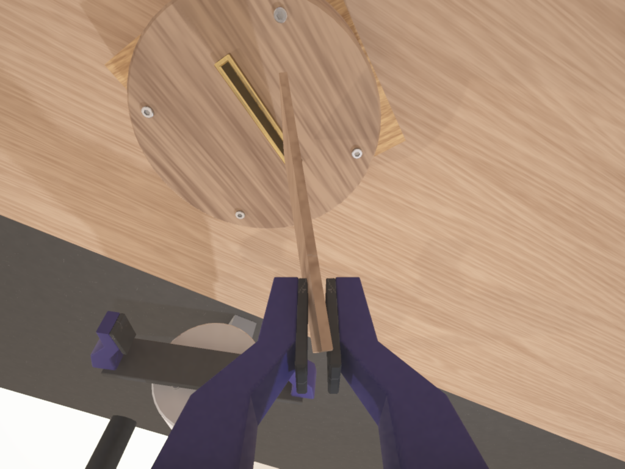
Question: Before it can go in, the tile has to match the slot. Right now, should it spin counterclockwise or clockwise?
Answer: counterclockwise

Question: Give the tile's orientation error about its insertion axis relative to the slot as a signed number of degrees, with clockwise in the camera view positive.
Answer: 31°

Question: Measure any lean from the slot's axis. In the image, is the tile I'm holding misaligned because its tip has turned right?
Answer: No

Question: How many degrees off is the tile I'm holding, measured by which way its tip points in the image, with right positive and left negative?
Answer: -17°

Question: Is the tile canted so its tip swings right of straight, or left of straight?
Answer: Left

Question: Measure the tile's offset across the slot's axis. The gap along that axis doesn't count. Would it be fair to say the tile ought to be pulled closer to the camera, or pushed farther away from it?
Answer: pushed

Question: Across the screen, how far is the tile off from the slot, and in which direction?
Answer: 8.1 mm to the right

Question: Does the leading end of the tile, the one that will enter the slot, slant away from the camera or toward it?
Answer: toward

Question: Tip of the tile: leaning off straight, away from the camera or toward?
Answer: Toward

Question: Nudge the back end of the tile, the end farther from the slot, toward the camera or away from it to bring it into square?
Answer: Toward the camera
